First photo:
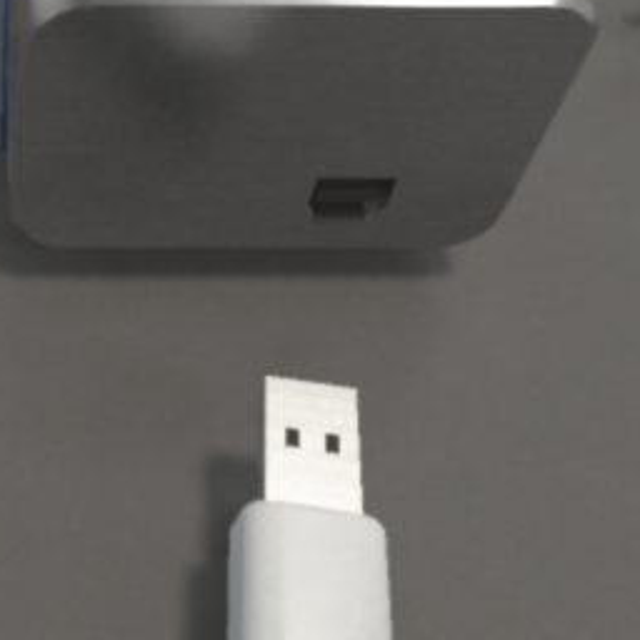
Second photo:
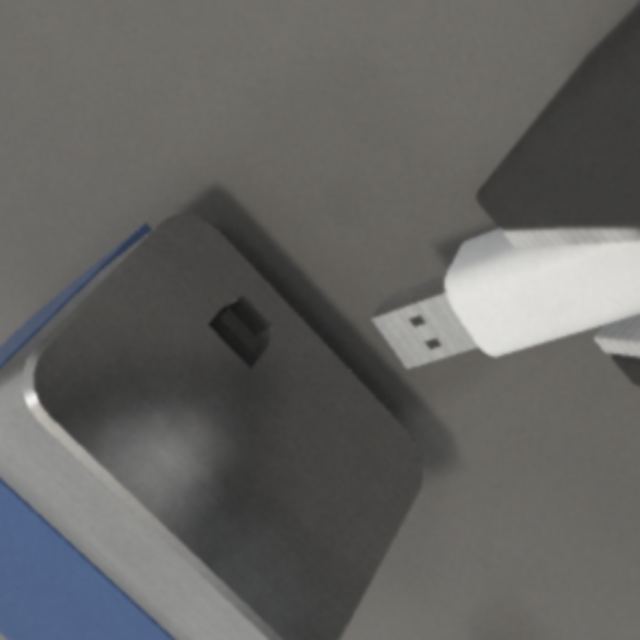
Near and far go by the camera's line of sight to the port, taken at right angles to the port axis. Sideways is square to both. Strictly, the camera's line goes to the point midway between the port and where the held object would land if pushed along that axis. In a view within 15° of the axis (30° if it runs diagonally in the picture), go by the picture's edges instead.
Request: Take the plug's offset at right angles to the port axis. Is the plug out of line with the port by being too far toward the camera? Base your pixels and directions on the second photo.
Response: No
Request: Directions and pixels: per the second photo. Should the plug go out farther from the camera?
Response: No
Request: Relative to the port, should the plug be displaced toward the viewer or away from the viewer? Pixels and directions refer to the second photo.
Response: Toward the viewer
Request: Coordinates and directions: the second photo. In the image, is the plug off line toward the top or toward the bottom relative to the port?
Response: Toward the bottom
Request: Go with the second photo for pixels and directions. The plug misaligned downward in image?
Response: Yes
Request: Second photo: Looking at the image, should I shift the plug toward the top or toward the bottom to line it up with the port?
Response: Shift it toward the top of the image.
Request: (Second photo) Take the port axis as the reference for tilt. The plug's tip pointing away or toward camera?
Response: toward
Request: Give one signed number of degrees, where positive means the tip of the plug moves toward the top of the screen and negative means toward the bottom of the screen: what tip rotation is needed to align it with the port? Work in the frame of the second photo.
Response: -6
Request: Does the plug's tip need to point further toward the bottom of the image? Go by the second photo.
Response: Yes
